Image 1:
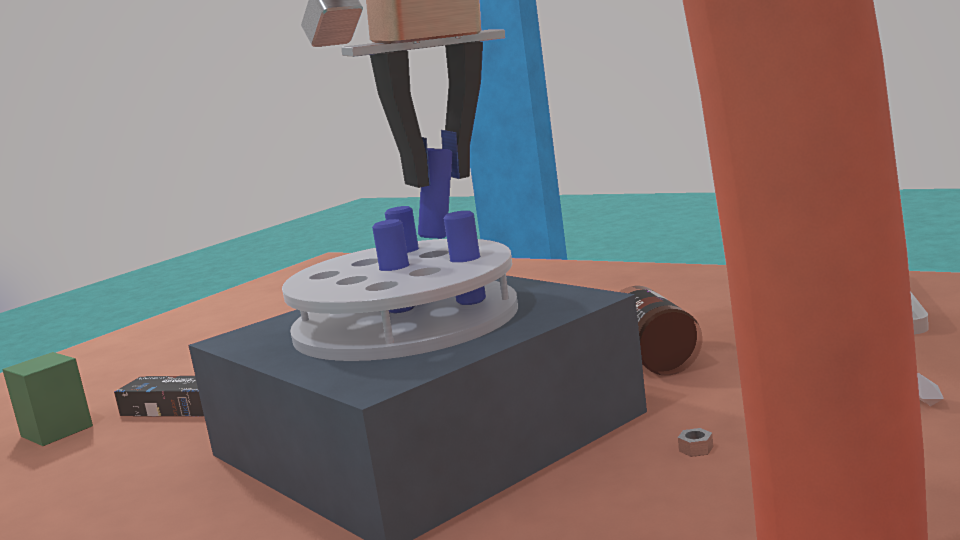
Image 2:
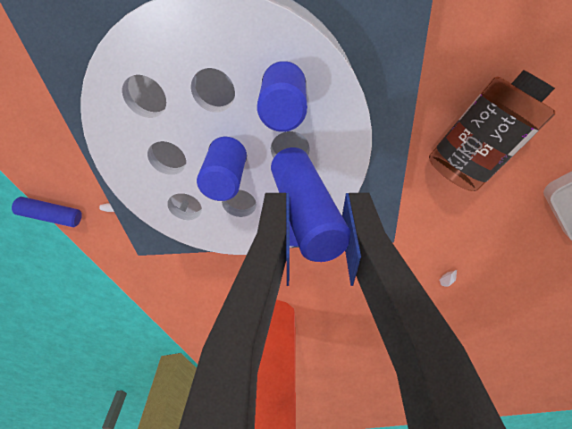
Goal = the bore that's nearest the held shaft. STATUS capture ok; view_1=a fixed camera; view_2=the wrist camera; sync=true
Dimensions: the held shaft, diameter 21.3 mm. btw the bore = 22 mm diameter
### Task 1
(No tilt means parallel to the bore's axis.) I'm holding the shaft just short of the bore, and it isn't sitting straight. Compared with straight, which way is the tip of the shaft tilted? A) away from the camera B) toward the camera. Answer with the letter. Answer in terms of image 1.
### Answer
B
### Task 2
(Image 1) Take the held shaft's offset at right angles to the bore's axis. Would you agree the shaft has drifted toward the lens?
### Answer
Yes
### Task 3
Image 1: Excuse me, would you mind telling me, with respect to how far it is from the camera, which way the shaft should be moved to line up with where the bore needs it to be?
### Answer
Farther from the camera
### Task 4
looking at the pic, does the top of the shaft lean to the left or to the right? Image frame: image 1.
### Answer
right
